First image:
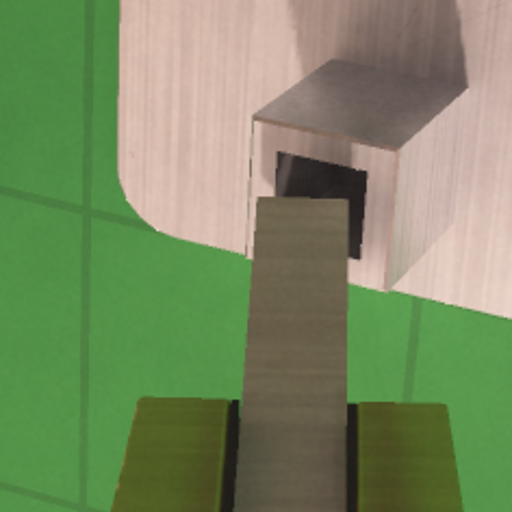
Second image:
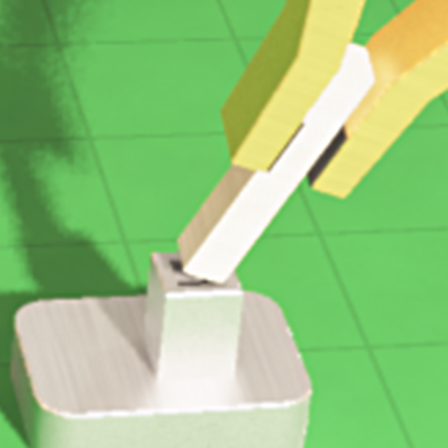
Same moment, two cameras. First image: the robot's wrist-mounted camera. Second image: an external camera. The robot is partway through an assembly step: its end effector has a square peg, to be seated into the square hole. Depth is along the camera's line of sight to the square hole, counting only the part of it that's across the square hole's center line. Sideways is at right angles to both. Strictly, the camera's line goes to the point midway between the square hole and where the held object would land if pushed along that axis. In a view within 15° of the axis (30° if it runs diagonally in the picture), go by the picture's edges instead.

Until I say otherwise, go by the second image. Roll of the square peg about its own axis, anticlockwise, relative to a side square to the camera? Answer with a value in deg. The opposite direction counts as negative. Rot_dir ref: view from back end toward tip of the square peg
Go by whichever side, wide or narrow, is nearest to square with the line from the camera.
+33

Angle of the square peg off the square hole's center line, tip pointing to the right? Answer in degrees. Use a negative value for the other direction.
-25

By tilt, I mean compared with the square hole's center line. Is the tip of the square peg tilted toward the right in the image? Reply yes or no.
no

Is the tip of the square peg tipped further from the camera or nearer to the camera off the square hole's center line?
further

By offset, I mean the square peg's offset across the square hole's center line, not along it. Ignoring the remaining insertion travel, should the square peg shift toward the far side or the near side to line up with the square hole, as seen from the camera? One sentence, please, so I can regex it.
It should shift toward the far side.

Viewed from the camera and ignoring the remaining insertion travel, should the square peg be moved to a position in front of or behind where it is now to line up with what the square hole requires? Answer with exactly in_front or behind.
behind

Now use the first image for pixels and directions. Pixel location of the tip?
(302, 234)

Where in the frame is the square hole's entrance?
(319, 206)

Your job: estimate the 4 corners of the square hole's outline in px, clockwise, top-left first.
(277, 150), (367, 171), (360, 260), (271, 239)

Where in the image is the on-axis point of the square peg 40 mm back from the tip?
(291, 505)

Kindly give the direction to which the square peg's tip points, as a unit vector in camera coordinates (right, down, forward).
[-0.05, -0.65, 0.76]

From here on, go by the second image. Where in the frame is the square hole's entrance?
(196, 271)

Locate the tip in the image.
(199, 261)

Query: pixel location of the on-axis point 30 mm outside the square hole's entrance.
(209, 149)

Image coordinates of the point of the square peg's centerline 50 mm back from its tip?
(322, 95)

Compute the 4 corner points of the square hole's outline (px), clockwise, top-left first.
(168, 259), (215, 257), (225, 283), (178, 286)

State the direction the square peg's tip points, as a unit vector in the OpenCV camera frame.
[-0.45, 0.61, 0.65]

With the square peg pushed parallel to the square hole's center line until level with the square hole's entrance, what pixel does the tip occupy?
(198, 276)

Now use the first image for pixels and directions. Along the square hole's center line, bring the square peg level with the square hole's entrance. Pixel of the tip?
(317, 221)
